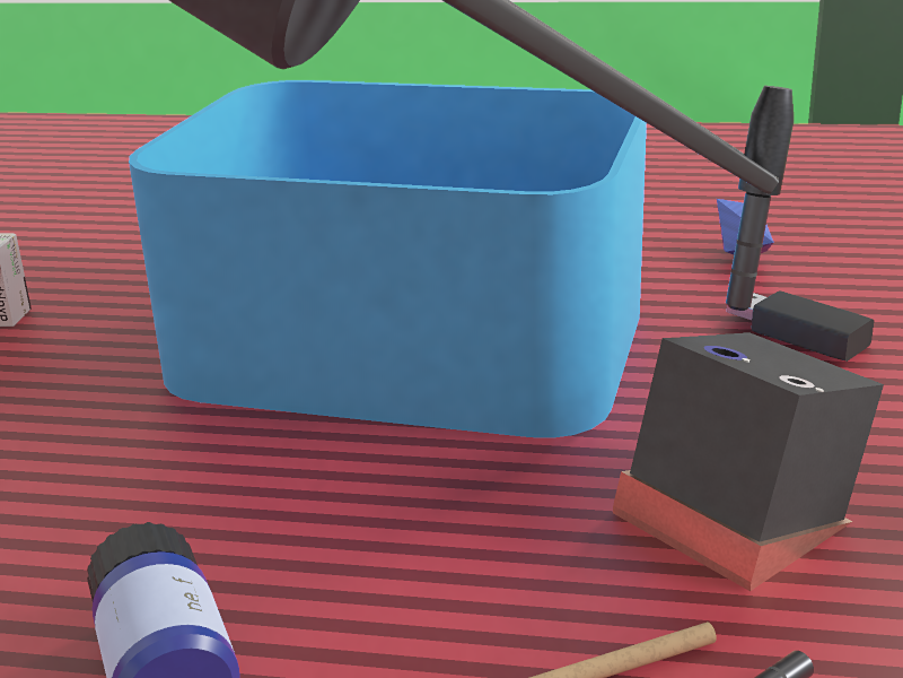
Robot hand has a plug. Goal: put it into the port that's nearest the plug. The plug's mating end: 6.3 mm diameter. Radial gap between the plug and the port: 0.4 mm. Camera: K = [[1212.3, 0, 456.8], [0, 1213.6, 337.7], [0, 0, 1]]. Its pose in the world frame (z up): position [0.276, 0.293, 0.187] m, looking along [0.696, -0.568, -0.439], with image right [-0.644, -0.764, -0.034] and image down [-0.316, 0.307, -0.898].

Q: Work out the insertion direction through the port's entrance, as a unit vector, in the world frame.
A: [0.00, 0.28, -0.96]
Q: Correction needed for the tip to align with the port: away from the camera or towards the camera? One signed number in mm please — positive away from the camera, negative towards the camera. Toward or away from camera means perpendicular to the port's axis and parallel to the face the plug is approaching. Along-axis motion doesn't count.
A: 0
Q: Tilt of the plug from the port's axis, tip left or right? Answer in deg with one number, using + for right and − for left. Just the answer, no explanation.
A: 4
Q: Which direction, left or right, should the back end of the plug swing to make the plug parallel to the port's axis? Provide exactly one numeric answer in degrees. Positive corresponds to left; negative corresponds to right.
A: -4
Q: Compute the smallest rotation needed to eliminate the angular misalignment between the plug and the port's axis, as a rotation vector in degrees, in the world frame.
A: [5, -1, 0]
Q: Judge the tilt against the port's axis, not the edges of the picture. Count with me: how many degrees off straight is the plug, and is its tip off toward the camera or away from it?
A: 3 degrees, away from the camera.
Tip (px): (737, 308)
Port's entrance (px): (725, 352)
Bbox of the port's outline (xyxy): [711, 348, 739, 357]
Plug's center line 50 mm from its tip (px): (774, 109)
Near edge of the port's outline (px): (724, 355)
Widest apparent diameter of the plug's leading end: 18 px
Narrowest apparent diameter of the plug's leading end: 4 px
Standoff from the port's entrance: 12 mm
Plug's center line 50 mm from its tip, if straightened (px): (788, 110)
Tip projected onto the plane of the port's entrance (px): (725, 353)
